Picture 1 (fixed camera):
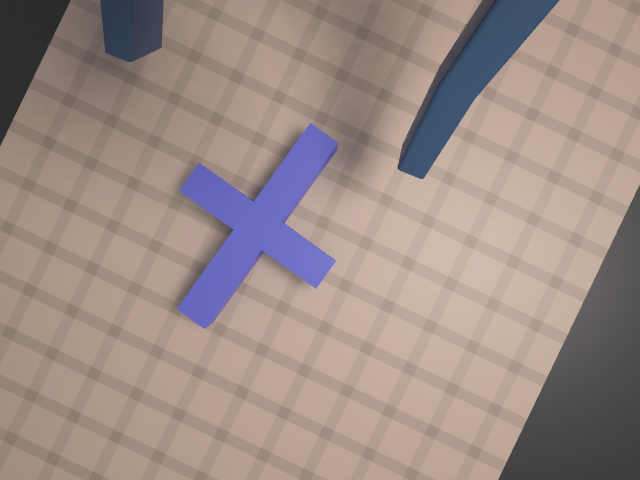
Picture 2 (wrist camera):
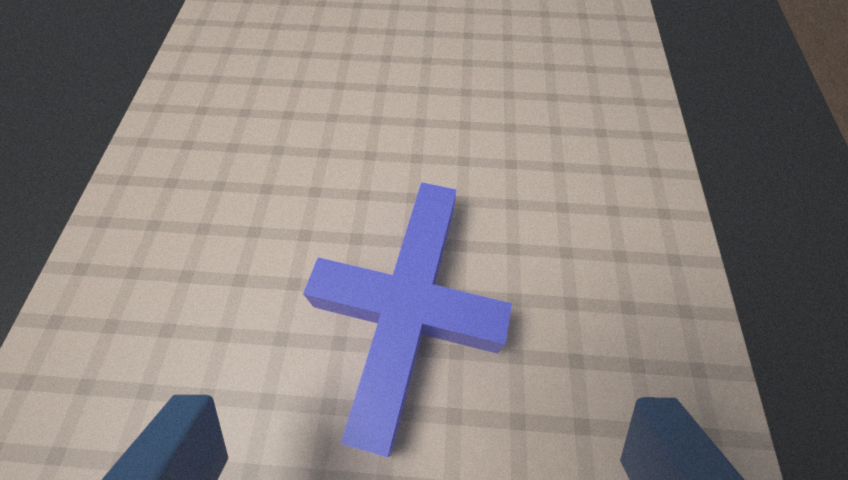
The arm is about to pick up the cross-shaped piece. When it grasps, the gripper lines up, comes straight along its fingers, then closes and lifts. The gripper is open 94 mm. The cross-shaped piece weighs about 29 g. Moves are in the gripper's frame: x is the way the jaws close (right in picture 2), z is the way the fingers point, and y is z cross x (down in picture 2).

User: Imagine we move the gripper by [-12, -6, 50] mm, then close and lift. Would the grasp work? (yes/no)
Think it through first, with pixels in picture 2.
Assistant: Open fingertips: [250, 294] and [528, 295]
Their height above the table: 16 mm
Way in: clear.
The fingers overlap it by 11 mm from their tips.
Width at the pads: 60 mm
Once gripped, the pads press on it about 15° from head-on.
Weight: about 29 g
Center of mass: [407, 305]
The pads can hold that.
Answer: yes

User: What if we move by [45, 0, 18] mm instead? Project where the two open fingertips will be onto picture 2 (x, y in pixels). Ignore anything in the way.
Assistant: [417, 375] and [763, 377]

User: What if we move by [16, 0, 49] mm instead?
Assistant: [332, 312] and [608, 314]
